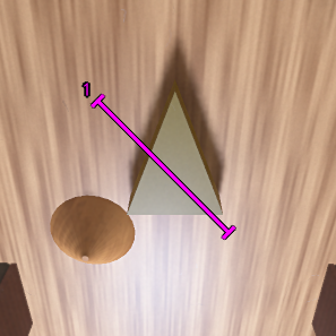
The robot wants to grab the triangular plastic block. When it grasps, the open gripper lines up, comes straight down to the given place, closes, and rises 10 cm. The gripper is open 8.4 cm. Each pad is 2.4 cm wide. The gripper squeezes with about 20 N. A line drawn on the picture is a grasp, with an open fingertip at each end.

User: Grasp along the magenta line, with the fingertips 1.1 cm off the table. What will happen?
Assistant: It's held firmly, and lifts cleanly.
